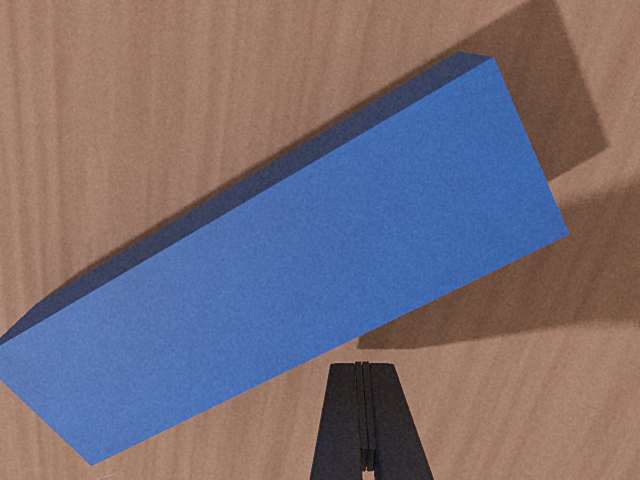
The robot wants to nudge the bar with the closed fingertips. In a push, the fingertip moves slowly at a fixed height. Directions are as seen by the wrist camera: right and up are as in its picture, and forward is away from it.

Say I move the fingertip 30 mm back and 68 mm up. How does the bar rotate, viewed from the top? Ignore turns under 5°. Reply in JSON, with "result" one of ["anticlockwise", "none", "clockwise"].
{"result": "anticlockwise"}
